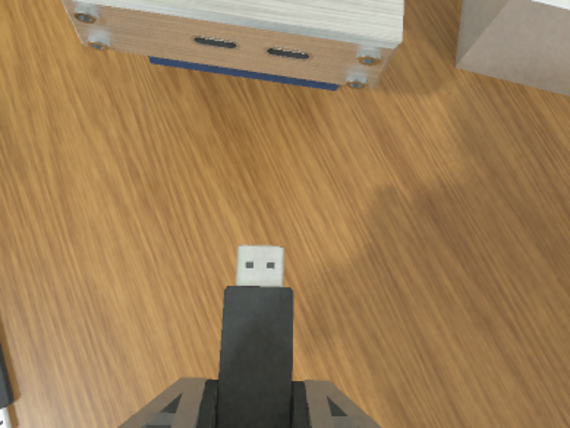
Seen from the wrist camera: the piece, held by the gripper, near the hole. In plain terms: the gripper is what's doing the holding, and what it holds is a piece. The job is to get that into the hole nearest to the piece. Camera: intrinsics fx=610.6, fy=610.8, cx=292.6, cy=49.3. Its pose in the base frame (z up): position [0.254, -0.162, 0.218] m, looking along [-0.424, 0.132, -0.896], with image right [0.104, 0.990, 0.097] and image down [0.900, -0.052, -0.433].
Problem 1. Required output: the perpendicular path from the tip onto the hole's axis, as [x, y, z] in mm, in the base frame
[0.1, 0.3, -5.0]
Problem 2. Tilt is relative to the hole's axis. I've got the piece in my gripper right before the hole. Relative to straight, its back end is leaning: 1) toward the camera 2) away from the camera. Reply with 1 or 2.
1
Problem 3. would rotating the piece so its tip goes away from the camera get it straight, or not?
no
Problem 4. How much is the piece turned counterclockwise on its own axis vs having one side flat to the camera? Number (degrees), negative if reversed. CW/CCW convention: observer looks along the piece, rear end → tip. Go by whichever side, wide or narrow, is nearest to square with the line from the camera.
0
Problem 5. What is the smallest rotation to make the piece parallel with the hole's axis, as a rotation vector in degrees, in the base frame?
[1, 4, -6]
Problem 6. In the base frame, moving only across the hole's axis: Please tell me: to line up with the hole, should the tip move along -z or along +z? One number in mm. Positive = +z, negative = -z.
-5
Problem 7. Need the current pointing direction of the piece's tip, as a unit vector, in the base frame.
[-0.99, 0.13, -0.08]
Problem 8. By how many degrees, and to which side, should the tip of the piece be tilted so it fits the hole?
6° to the right
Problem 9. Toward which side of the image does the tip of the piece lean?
Left
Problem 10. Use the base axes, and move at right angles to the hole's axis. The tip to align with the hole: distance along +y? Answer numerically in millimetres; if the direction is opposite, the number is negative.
0
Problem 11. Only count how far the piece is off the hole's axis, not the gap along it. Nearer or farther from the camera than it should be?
nearer
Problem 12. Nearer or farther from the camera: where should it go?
farther
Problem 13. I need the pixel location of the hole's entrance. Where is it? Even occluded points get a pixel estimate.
(288, 53)
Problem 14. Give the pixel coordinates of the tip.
(260, 246)
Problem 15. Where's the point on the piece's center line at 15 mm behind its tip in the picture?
(257, 340)
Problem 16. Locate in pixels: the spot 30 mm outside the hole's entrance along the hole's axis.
(268, 193)
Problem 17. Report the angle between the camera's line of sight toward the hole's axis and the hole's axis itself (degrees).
64
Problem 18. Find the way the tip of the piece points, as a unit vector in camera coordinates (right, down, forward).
[0.02, -0.86, 0.50]
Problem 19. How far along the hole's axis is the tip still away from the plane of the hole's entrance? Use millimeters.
41 mm
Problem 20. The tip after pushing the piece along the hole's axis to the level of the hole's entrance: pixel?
(288, 43)
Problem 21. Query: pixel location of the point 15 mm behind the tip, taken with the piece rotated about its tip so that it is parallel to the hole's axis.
(248, 340)
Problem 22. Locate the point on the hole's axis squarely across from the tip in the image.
(261, 250)
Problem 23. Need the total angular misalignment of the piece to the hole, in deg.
7
